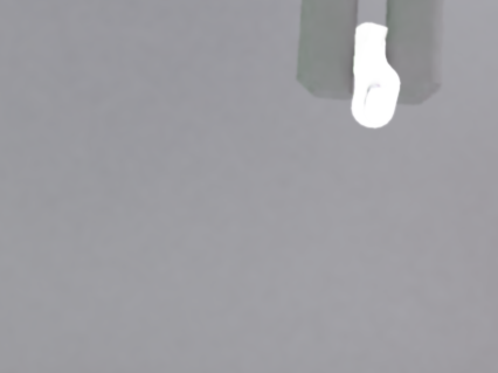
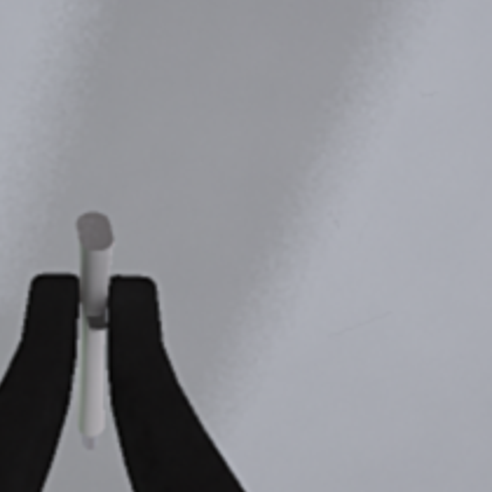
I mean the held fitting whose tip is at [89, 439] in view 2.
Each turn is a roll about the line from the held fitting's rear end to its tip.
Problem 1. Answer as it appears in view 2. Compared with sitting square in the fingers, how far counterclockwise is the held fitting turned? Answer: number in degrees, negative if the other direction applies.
10.2

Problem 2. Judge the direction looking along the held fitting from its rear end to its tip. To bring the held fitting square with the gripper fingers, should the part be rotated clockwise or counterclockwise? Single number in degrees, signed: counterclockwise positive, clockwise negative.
-10.2

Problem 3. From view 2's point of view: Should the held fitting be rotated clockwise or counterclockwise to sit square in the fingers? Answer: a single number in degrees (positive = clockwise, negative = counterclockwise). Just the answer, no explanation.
10.2
